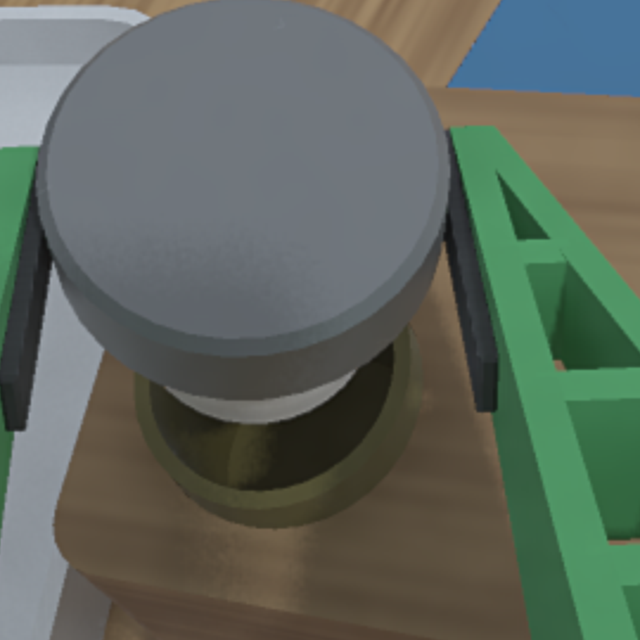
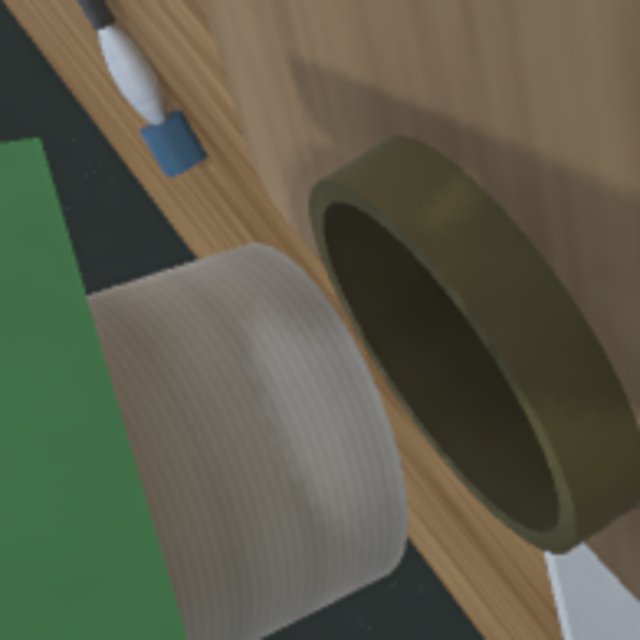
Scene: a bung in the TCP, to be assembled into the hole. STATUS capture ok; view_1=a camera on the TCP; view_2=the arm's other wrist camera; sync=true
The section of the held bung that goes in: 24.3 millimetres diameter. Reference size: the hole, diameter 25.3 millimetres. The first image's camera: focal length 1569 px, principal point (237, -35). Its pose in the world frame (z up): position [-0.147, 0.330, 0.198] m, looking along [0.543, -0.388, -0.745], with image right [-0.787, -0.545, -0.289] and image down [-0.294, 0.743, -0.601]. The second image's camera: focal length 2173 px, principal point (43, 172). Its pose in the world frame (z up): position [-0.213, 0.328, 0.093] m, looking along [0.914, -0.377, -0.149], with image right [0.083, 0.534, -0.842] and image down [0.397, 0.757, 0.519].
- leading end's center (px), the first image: (254, 307)
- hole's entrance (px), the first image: (269, 364)
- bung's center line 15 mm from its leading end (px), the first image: (248, 232)
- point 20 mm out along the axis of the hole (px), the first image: (208, 273)
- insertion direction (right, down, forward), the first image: [0.29, 0.60, 0.75]
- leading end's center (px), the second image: (311, 409)
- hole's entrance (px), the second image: (435, 367)
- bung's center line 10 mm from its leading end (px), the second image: (175, 465)
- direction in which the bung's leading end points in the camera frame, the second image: [0.90, -0.32, 0.29]
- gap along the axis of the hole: 8.2 mm
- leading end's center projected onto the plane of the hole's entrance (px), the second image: (414, 342)
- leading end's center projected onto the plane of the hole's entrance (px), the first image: (277, 343)
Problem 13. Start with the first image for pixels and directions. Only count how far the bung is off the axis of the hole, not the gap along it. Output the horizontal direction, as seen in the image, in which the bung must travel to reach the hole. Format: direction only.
left
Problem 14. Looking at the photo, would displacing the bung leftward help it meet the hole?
Yes
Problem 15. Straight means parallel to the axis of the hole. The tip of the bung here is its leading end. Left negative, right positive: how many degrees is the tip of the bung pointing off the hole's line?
-14°
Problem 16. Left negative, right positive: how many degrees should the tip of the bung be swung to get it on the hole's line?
14°
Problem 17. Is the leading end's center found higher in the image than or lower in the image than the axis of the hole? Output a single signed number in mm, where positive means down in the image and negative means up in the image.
-2.2
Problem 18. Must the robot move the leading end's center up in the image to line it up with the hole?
no
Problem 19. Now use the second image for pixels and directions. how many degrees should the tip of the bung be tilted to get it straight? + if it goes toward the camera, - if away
+10°
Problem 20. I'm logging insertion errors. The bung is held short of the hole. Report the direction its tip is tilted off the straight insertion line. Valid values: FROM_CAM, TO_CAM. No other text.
FROM_CAM
